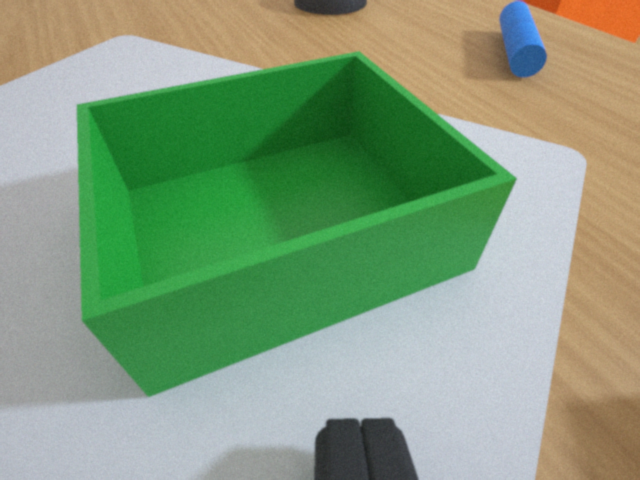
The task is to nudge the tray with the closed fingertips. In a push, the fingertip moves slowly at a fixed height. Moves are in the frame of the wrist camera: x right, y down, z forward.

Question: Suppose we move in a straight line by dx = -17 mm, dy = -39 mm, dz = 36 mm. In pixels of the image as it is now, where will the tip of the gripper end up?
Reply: [298, 275]

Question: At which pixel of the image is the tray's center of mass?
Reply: [277, 199]

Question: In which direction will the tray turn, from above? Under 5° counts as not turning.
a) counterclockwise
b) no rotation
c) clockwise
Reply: b
